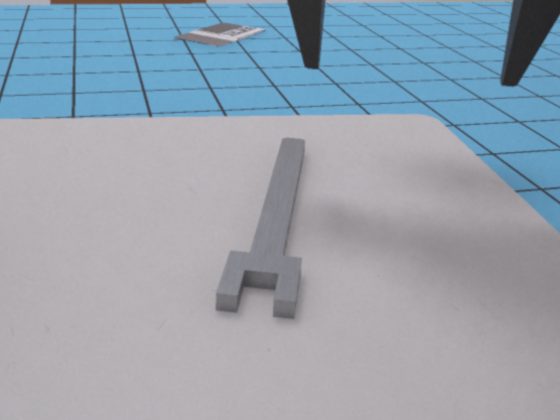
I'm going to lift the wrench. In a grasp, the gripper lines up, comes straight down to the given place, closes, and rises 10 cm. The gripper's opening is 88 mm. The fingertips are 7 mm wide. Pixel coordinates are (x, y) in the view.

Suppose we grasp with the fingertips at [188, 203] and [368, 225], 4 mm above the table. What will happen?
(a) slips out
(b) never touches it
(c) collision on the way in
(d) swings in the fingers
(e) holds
e
